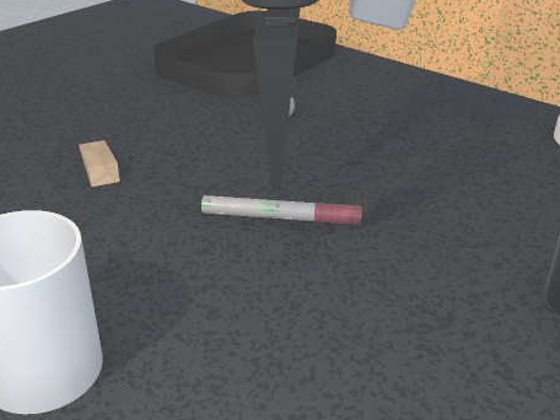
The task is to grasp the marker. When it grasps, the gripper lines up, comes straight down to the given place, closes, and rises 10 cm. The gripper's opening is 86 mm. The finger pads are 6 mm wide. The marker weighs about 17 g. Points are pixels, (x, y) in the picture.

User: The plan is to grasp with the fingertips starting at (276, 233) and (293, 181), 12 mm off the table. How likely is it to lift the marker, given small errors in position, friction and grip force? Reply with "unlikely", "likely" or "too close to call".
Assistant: too close to call
